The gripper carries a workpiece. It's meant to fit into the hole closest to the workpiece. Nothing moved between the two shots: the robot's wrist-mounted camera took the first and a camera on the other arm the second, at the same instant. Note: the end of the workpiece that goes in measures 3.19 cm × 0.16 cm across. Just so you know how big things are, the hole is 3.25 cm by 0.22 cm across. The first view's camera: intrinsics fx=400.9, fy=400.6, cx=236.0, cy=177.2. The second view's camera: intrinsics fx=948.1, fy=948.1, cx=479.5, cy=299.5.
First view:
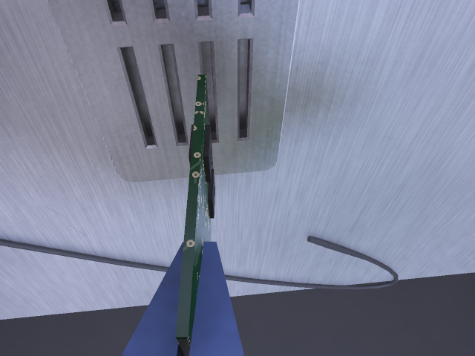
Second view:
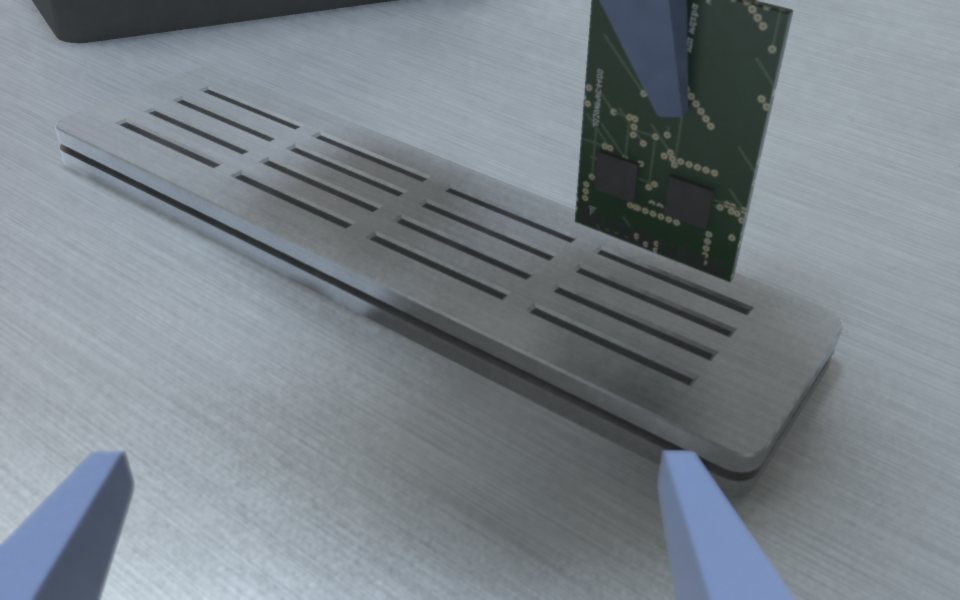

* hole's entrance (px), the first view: [209, 99]
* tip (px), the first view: [206, 128]
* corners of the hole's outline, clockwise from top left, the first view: [200, 44], [211, 43], [216, 141], [209, 142]
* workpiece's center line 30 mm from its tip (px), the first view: [199, 247]
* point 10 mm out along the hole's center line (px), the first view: [213, 128]
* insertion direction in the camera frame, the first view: [-0.11, -0.81, 0.58]
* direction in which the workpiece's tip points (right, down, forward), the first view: [0.00, -0.81, 0.59]
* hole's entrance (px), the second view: [651, 298]
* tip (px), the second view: [651, 249]
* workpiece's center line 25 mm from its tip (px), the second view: [668, 131]
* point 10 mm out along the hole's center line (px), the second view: [660, 255]
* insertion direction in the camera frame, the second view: [-0.07, 0.80, 0.59]
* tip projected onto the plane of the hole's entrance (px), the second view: [641, 298]
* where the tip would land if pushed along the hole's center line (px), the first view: [203, 95]
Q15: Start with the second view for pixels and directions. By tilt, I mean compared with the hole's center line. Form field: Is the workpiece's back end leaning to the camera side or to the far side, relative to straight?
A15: The back end leans 6° to the camera side.
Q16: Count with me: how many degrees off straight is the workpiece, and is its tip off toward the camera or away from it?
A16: 6 degrees, away from the camera.
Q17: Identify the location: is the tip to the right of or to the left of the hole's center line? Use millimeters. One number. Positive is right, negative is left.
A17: -1.9
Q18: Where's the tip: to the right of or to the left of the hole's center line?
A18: left
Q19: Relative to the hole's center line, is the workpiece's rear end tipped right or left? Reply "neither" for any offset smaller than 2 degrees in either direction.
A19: left
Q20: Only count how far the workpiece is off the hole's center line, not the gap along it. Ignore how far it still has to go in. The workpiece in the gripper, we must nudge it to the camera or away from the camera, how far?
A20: Away from the camera, 0.8 mm.
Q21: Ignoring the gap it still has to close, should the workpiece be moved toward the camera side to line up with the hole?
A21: No
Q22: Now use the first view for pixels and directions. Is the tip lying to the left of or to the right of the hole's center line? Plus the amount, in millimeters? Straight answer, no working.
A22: left, 1.4 mm
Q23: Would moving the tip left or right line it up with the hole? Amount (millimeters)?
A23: right, 1.4 mm
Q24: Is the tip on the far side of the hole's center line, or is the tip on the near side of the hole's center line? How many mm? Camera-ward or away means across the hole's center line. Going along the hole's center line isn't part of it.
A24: near side, 1.6 mm
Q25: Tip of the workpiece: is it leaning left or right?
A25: Right.
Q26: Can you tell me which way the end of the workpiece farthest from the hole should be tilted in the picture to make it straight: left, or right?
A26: Right
